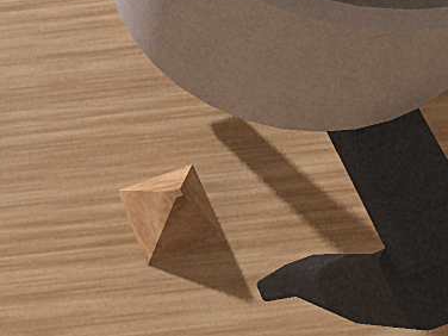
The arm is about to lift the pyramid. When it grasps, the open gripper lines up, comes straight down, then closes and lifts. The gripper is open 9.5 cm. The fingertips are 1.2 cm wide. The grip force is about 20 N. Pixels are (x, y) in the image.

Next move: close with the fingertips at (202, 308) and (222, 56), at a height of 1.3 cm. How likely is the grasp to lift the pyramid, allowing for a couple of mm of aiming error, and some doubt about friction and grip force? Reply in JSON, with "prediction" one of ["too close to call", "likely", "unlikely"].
{"prediction": "unlikely"}
